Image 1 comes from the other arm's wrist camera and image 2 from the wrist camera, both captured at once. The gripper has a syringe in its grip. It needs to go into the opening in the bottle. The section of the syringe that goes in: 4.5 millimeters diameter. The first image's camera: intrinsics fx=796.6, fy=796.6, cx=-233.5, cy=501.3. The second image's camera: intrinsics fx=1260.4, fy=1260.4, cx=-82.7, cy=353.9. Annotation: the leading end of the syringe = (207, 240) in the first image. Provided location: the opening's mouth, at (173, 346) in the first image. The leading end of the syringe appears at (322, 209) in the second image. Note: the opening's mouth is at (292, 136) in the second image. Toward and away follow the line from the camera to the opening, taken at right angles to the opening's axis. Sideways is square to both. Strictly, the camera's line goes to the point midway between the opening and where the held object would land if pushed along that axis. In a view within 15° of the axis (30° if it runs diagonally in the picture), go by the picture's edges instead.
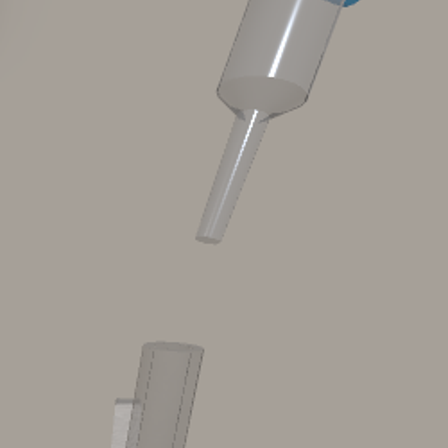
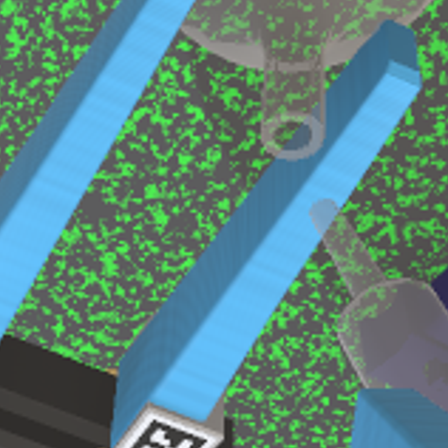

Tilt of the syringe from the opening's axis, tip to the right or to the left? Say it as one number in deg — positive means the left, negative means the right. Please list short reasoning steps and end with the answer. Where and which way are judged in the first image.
Tip at (207, 240)
30 mm back along its center line: (283, 34)
If it were straight, that would be at (251, 11)
The difference has a component of 39.0 px to the right
At about 8.21 px/mm, that's 39.0 / 8.21 = 4.8 mm
Its back end leans asin(4.8 / 30) = 9° that way, so its tip points to the left
So: 9
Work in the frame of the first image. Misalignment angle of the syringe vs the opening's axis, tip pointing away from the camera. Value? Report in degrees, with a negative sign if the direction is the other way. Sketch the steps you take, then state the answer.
If it were straight, the syringe would be seen about 87° from end-on
It's seen about 105° from end-on
Its back end leans 105 - 87 = 18° further from the camera, so its tip points nearer to the camera
So: -18
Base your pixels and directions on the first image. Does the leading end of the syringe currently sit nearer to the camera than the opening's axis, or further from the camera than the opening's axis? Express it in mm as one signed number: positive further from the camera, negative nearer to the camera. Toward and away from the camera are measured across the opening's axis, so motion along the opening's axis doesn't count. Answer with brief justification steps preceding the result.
The first image: tip at (207, 240), opening at (173, 346)
The second image: tip at (322, 209), opening at (292, 136)
Let g be the gap along the axis, d the offset away from the first image's camera, and s the offset to the right in the first image
s ≈ 2.0 mm
In the first image it looks 16.0 mm out along the axis: 0.99 g + 0.16 d = 16.0
In the second image it looks 4.0 mm across the axis (right is positive): 0.84 d + 0.55 s = 4.0
Solving: g = 15.6 mm, d = 3.5 mm
So: 3.5
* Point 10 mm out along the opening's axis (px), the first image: (185, 280)
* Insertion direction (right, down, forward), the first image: [0.00, 0.93, 0.36]
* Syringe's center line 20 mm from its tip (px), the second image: (382, 309)
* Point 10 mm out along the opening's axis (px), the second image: (291, 183)
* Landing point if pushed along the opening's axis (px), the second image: (322, 134)
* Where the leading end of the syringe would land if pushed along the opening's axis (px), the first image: (188, 344)
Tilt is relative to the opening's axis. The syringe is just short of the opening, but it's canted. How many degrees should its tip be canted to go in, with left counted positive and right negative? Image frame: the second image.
-20°
